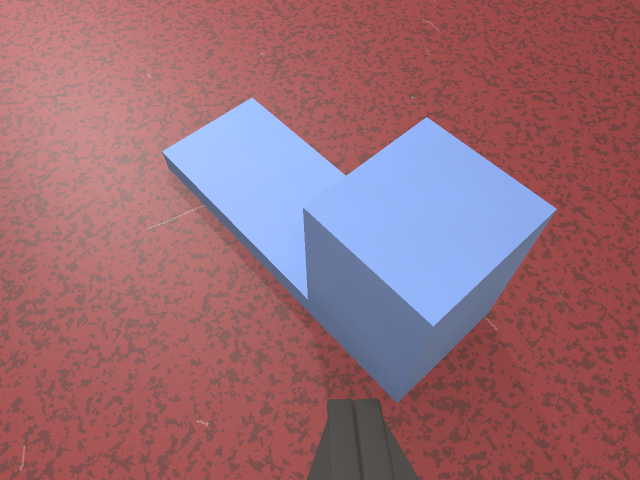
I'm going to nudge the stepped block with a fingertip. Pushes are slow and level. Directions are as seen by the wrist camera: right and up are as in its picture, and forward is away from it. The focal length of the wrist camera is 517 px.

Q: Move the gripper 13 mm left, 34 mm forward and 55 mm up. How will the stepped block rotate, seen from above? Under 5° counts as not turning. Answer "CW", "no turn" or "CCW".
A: CW

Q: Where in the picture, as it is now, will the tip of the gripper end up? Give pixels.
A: [312, 231]

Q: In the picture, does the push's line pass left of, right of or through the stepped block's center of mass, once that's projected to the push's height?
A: Left of it
